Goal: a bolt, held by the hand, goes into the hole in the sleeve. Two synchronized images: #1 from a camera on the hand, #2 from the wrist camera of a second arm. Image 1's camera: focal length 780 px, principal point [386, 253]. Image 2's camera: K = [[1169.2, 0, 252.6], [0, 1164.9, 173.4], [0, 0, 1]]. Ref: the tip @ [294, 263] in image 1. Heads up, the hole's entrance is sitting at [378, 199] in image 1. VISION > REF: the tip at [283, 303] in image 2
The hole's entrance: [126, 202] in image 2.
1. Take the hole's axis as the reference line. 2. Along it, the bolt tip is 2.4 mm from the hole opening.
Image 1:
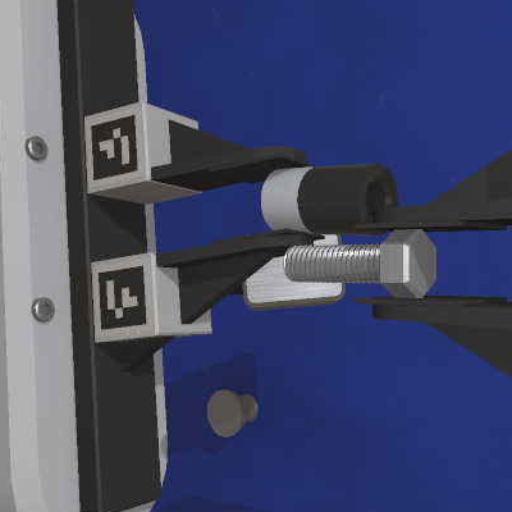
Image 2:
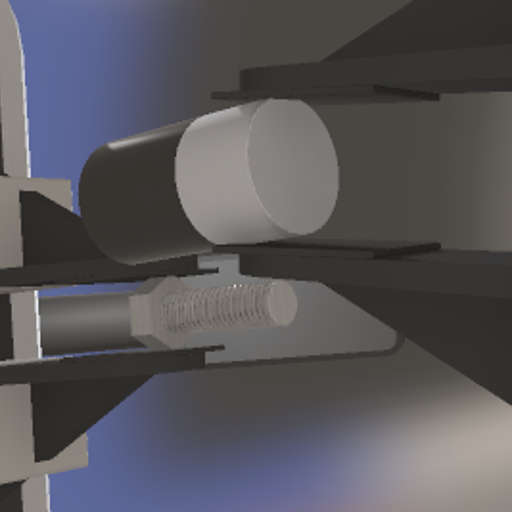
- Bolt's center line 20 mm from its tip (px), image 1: [401, 263]
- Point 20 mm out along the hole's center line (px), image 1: [472, 198]
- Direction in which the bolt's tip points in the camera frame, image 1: [-0.85, 0.01, 0.53]
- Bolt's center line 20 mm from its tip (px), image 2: [170, 312]
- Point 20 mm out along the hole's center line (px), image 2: [15, 227]
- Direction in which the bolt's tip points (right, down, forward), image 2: [0.76, -0.14, -0.63]
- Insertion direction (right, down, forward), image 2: [0.74, -0.17, -0.65]
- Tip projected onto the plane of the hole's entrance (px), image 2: [298, 301]
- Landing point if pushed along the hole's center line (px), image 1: [282, 263]
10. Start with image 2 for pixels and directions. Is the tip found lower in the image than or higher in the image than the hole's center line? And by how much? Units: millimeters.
Lower, 14.8 mm
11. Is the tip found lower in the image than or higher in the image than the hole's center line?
Lower
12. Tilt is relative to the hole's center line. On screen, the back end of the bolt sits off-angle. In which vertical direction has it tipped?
Up
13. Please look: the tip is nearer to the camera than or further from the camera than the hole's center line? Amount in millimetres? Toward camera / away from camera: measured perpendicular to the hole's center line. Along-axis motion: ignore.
Further, 26.1 mm
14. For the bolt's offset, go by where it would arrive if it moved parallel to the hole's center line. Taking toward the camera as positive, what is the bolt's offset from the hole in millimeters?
-26.1 mm
